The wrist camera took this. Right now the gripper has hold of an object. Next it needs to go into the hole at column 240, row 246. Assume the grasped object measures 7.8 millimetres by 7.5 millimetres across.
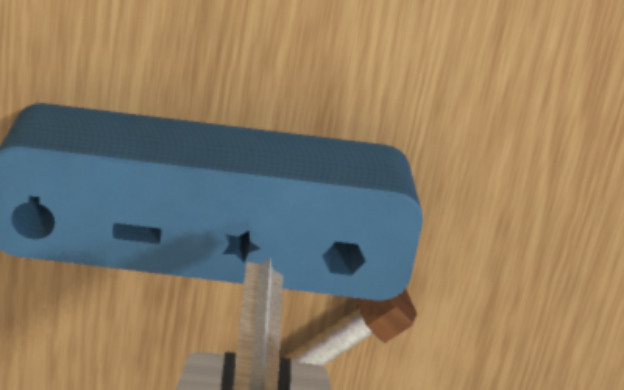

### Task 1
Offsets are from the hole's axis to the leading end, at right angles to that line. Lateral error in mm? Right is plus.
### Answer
5.0 mm
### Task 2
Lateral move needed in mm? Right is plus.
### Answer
-5.0 mm
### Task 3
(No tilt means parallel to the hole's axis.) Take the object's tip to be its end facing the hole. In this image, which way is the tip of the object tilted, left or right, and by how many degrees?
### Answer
Right, 2 degrees
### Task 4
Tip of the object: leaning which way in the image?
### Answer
Right
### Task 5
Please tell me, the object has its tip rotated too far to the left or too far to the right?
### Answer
Too far to the right.
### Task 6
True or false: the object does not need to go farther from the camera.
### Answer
False
